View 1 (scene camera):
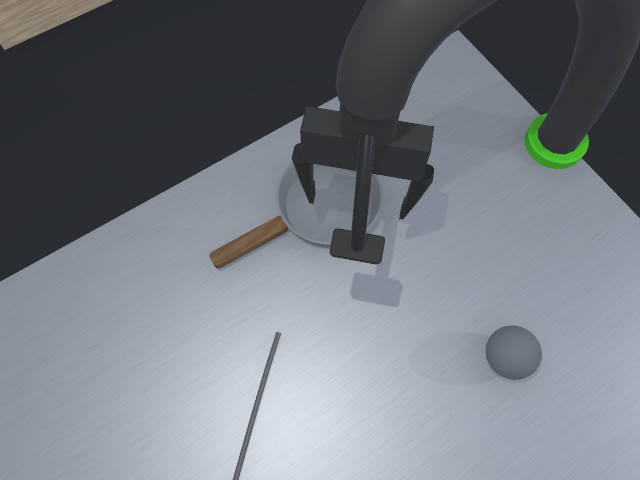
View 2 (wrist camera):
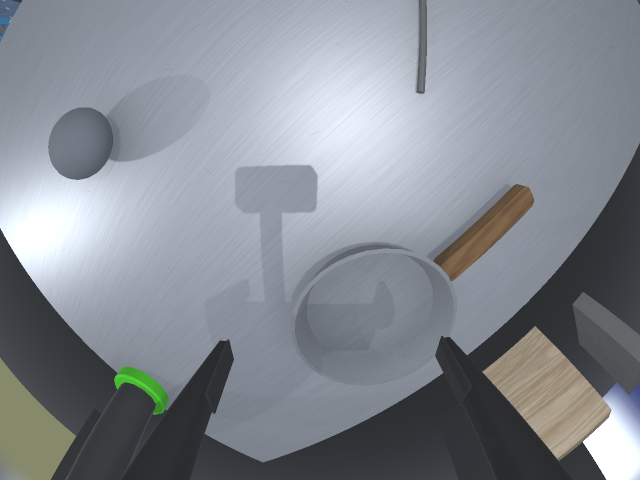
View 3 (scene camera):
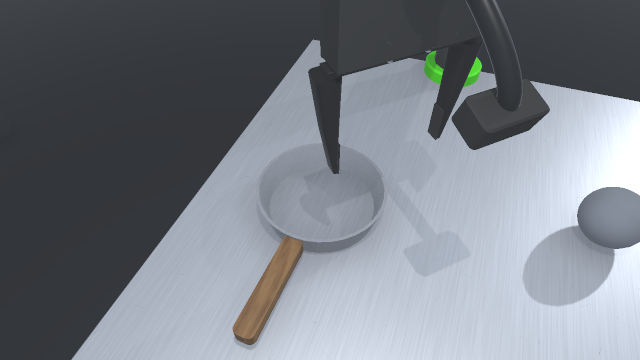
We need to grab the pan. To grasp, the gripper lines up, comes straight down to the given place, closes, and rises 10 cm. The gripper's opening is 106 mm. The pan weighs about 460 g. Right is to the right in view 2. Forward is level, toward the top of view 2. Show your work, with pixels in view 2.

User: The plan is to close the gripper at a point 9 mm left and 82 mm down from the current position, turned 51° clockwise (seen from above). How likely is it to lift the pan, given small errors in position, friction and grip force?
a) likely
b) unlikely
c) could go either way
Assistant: Open fingertips: (271, 225) and (358, 322)
Their height above the table: 36 mm
Way in: clear.
Between the pads: nothing. They close 2 mm short of it.
Answer: b
